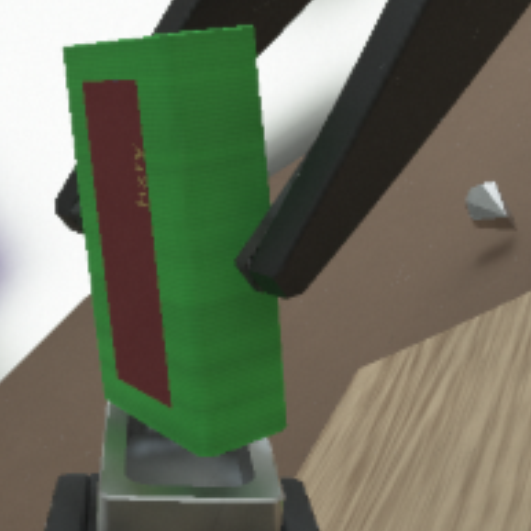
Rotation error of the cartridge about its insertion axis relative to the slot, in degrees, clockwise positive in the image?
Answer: -29
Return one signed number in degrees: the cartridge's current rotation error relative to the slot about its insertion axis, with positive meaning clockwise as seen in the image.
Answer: -29
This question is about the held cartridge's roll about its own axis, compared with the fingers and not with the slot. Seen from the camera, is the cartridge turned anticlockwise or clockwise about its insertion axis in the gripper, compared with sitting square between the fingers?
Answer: Clockwise
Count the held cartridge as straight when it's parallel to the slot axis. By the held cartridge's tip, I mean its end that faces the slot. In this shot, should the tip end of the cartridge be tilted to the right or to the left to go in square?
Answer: It should be tilted to the left.
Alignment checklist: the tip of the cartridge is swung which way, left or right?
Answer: right
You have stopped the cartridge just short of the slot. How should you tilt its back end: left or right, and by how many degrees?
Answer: Right, 8°
